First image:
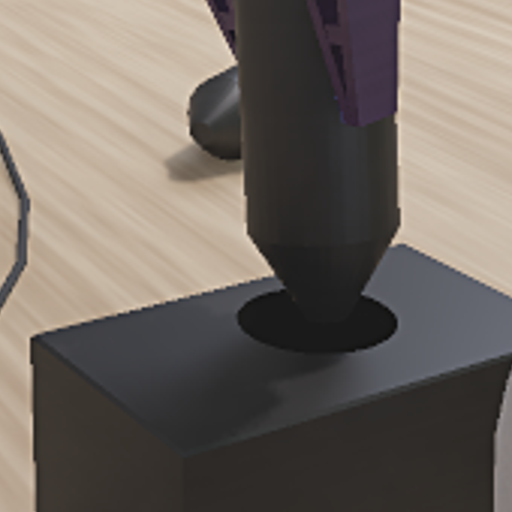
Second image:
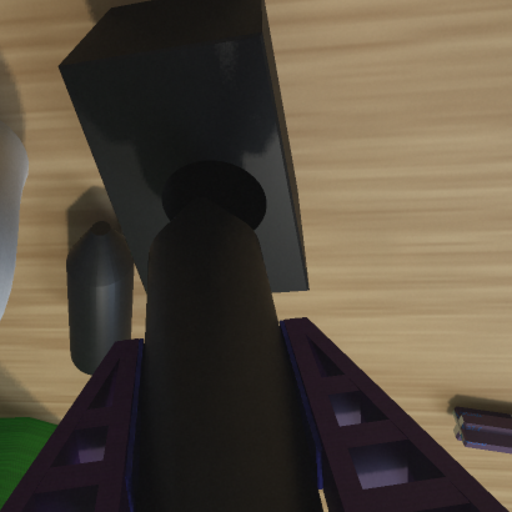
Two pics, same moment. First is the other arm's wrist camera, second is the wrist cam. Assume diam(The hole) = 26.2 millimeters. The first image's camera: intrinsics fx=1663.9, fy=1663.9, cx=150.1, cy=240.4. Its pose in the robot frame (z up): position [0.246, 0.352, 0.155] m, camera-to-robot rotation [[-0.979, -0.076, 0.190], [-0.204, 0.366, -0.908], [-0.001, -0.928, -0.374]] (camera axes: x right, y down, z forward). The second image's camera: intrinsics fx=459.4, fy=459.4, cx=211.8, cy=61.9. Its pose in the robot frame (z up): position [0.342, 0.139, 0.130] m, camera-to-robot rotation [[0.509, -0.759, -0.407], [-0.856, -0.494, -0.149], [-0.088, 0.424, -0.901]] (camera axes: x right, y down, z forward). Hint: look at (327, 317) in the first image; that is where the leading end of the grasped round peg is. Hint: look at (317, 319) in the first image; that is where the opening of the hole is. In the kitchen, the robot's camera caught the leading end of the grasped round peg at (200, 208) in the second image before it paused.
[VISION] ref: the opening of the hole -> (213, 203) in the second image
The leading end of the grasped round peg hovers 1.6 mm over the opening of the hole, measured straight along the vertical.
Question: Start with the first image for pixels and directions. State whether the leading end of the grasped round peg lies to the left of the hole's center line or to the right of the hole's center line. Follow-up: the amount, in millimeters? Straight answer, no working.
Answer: 2 mm right
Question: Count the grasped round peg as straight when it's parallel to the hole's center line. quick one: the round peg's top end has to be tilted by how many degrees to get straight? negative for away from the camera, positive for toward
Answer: +9°
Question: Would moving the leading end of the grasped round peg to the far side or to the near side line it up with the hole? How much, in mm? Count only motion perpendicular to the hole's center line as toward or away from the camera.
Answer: 3 mm to the far side
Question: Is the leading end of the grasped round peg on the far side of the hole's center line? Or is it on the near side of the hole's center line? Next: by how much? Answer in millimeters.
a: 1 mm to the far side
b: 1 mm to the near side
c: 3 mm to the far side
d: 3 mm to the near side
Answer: d
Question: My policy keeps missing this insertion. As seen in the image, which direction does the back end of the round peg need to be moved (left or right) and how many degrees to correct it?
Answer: Right, 5 degrees
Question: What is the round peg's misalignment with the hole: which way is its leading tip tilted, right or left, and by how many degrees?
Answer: Right, 5 degrees
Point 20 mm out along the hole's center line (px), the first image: (321, 204)
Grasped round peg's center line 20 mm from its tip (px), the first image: (321, 195)
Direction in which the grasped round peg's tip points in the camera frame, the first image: [0.07, 0.97, 0.21]
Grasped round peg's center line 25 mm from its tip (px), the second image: (209, 297)
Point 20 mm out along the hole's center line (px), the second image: (205, 270)
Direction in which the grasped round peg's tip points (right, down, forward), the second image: [-0.09, -0.42, 0.90]
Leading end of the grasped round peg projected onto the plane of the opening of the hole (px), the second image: (201, 203)
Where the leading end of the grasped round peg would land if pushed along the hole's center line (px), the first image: (326, 326)
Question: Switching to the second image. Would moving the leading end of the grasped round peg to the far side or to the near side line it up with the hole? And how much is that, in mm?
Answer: 1 mm to the near side
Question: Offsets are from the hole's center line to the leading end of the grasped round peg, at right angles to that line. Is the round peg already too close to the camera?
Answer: No
